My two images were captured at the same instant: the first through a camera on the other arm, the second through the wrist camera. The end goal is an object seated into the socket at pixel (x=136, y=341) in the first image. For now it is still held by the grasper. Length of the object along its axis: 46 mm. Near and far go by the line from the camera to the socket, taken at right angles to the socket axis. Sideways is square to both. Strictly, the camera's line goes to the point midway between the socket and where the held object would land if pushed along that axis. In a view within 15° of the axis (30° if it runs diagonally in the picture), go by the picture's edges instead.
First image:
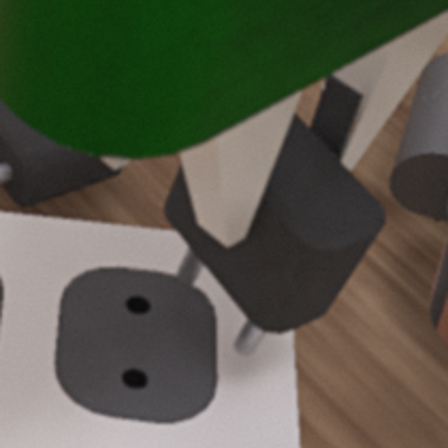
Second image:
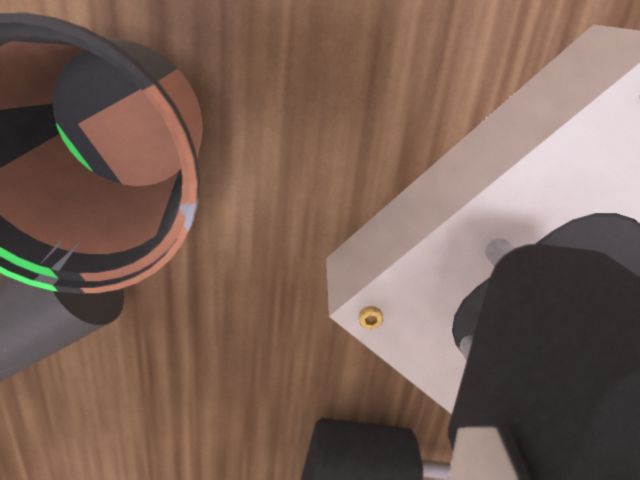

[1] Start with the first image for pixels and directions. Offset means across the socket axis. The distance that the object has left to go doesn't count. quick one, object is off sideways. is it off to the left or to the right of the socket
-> to the right
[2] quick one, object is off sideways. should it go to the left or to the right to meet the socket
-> to the left
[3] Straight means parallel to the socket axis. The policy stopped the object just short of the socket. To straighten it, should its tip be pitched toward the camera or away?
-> Its tip should be pitched toward the camera.
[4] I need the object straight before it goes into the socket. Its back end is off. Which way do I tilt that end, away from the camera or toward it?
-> Away from the camera.
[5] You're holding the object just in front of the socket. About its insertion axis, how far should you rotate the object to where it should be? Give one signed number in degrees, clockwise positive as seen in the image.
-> +38°
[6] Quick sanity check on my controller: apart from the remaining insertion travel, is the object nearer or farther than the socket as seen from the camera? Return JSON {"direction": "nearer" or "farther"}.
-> {"direction": "farther"}
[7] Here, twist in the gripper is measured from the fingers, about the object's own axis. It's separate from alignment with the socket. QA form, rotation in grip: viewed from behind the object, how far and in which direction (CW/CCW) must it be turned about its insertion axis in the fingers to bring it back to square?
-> 7° CCW
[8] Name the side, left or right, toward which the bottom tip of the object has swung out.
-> left
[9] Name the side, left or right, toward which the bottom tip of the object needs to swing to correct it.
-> right
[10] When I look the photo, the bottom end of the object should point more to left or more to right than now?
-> right
